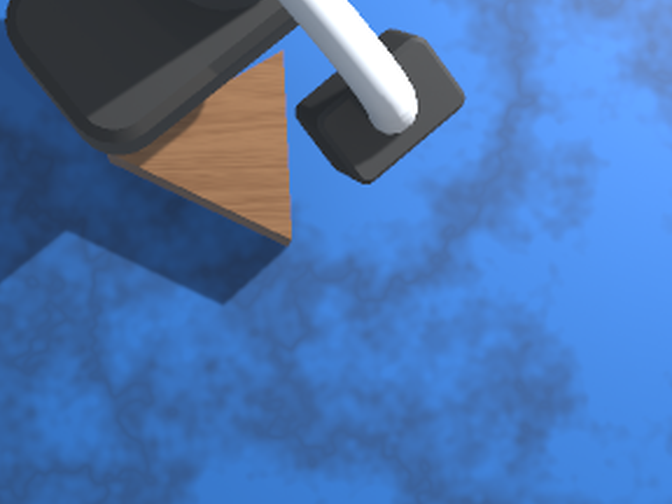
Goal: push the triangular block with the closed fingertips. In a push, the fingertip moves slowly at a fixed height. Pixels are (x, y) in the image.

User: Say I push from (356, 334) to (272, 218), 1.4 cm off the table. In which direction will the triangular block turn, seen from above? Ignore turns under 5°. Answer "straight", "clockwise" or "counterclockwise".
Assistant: straight
